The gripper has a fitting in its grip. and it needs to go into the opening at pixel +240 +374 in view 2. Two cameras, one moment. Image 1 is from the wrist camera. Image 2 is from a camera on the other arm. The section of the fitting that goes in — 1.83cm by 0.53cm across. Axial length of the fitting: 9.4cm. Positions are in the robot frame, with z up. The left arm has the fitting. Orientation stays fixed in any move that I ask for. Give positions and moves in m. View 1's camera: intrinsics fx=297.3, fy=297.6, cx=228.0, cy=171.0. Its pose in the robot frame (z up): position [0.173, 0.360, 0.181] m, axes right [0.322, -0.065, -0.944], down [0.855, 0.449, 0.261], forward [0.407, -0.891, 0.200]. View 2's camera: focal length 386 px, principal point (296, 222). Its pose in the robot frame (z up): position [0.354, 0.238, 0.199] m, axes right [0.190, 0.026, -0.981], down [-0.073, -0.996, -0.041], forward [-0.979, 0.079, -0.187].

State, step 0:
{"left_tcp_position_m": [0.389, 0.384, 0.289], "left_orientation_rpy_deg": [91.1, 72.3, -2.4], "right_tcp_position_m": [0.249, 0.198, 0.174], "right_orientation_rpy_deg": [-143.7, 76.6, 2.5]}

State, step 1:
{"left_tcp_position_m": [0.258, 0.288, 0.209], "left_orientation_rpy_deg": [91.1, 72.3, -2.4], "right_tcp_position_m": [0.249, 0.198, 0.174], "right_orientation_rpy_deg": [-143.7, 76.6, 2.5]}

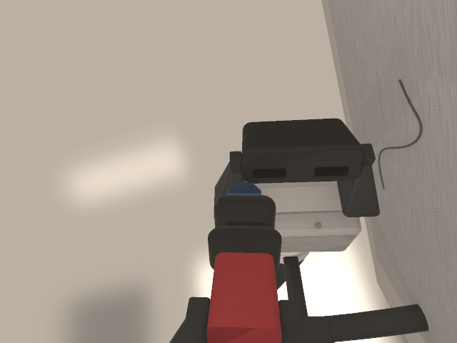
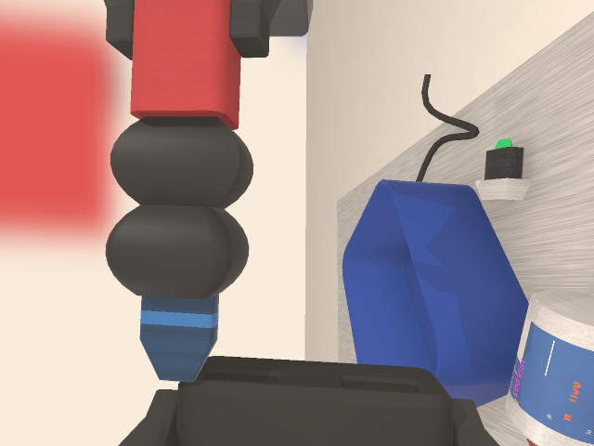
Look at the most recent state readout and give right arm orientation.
[-143.7, 76.6, 2.5]
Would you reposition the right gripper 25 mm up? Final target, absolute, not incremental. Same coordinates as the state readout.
[0.249, 0.198, 0.199]
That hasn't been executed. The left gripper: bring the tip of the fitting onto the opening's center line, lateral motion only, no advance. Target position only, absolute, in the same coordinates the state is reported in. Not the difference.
[0.256, 0.288, 0.194]
